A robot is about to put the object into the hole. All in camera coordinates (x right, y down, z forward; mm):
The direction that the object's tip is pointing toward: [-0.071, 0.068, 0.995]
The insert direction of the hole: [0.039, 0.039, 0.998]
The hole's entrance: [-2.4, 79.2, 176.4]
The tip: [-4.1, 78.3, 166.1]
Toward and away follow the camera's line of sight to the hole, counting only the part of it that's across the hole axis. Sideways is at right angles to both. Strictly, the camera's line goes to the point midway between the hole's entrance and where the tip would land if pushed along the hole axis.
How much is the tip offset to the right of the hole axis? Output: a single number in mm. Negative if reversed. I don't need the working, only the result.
-1
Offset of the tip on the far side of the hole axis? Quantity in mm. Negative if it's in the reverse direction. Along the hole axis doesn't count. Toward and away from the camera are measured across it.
0
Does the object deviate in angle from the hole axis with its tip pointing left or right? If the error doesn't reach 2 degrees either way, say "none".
left
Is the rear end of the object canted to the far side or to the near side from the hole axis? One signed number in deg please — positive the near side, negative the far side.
3
